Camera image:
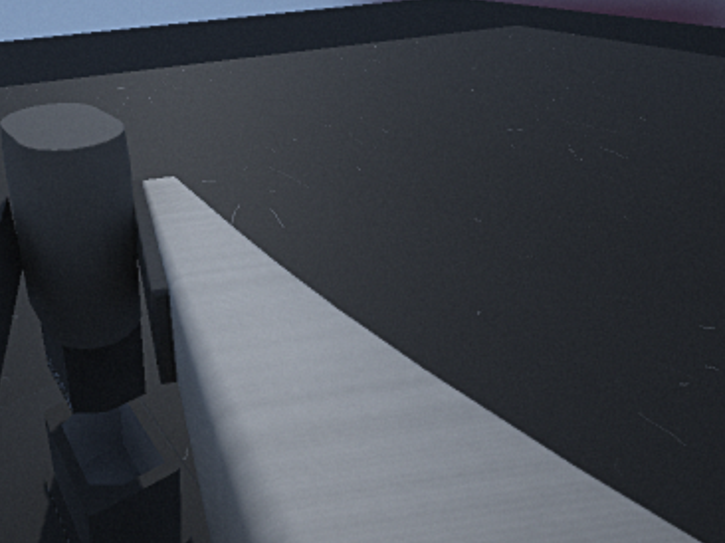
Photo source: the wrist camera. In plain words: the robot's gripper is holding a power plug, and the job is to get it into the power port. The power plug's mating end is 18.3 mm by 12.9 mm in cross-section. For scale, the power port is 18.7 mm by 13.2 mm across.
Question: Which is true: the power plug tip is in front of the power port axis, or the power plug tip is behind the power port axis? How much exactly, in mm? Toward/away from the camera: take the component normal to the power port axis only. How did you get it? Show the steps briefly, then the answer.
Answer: Bottom at (92, 375), power port at (108, 437)
Gap along the axis ≈ 8.6 mm
Pushed straight in, it lands at (95, 408)
Its miss has a component of 30.6 px away from the viewer
Scale that way ≈ 4.52 px/mm
Offset = 30.6 / 4.52 = 6.8 mm
Answer: behind, 6.8 mm
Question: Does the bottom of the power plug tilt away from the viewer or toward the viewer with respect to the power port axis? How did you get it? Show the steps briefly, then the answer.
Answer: If it were straight, the power plug would be seen about 44° from end-on
It's seen about 46° from end-on
Its tail end leans 46 - 44 = 2° away from the viewer, so its bottom points toward the viewer
Answer: toward
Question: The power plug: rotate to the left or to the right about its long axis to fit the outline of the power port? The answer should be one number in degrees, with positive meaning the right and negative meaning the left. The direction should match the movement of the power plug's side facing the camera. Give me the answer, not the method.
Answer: -1
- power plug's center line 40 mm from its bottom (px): (67, 181)
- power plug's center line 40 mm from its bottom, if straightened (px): (69, 183)
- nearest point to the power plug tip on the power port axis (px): (104, 403)
